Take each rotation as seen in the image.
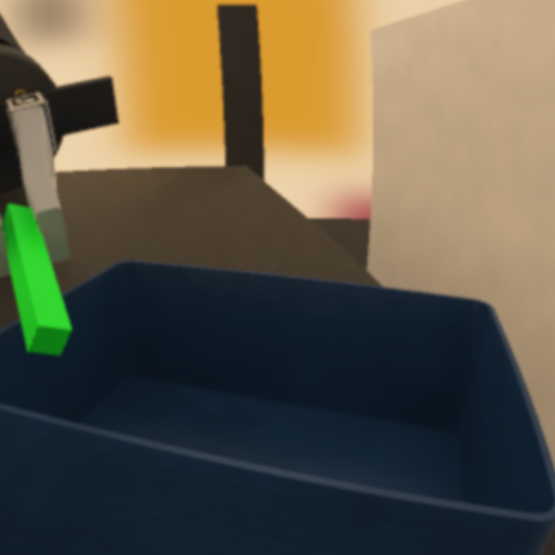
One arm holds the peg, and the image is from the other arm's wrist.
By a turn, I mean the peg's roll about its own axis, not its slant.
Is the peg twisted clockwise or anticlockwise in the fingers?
Clockwise
